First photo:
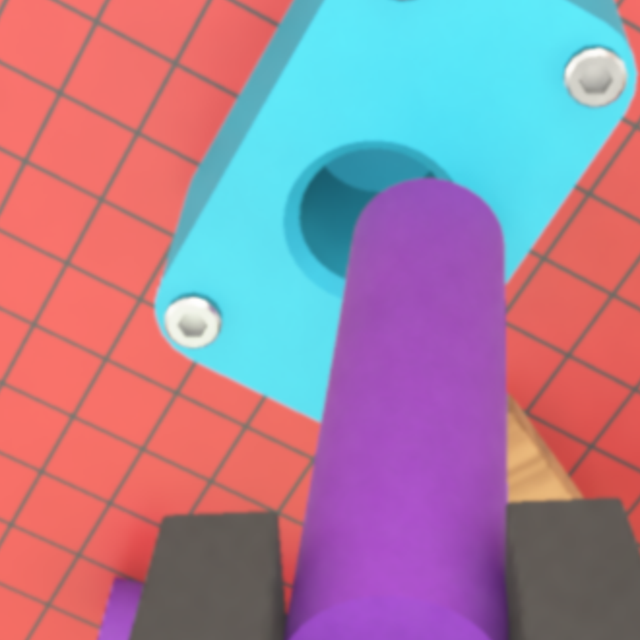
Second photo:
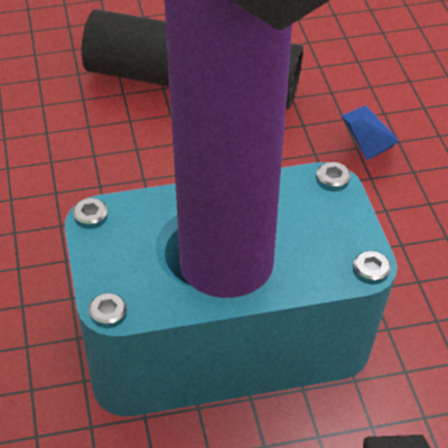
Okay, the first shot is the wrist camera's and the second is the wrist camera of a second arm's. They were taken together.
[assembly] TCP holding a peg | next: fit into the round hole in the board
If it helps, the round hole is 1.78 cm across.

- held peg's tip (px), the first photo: (428, 247)
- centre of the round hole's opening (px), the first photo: (374, 224)
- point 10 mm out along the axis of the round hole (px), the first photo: (372, 264)
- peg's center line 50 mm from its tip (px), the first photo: (407, 507)
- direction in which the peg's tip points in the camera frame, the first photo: [0.07, -0.47, 0.88]
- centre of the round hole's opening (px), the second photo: (210, 247)
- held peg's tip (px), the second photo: (226, 261)
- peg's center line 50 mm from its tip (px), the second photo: (228, 23)
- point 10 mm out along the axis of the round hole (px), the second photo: (211, 211)
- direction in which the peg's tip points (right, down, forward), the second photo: [0.05, 0.60, 0.80]
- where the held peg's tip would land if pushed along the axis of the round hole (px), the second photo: (226, 270)
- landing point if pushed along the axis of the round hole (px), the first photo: (428, 237)
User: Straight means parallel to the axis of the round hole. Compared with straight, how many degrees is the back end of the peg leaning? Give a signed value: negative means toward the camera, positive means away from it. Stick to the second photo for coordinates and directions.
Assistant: +2°
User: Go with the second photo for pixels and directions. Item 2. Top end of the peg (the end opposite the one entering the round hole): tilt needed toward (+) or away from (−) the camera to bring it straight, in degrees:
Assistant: 2°
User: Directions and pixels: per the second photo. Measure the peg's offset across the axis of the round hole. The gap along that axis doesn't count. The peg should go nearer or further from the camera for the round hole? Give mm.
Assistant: Further, 5.6 mm.
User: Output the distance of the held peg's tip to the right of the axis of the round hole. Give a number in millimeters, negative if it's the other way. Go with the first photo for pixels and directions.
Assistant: +6.3
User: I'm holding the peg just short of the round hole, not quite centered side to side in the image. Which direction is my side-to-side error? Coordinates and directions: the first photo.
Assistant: Rightward.
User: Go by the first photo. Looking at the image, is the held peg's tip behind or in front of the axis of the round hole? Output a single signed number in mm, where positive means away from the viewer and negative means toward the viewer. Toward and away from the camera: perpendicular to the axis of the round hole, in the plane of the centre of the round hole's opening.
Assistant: +1.5
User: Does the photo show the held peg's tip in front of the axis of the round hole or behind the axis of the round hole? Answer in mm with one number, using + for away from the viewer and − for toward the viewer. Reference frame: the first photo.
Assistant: +1.5
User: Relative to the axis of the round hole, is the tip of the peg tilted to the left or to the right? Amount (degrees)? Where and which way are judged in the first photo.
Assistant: right, 3 degrees
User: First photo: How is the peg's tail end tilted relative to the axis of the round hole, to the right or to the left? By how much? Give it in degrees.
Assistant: left, 3 degrees
